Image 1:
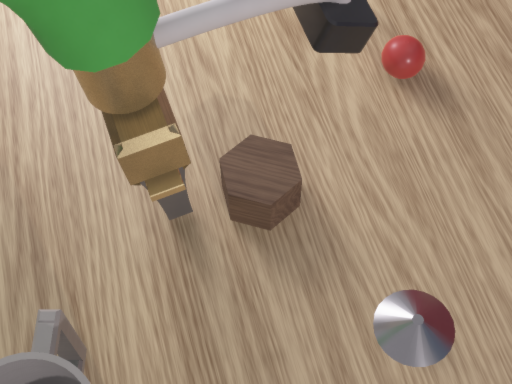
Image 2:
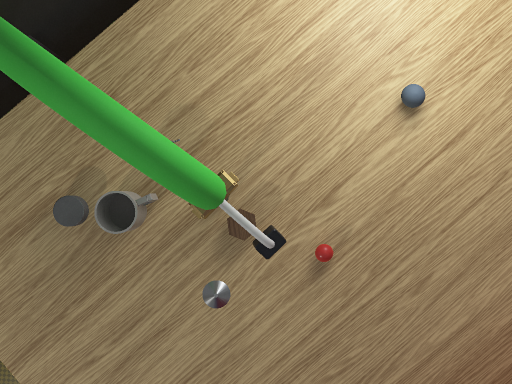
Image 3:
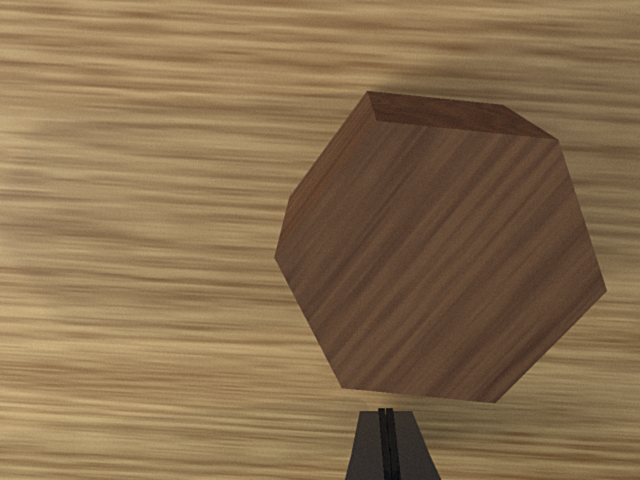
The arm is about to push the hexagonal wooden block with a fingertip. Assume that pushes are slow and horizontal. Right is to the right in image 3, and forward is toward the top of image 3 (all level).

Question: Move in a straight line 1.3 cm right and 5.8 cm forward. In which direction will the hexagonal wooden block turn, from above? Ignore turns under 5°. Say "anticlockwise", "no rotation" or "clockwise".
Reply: anticlockwise
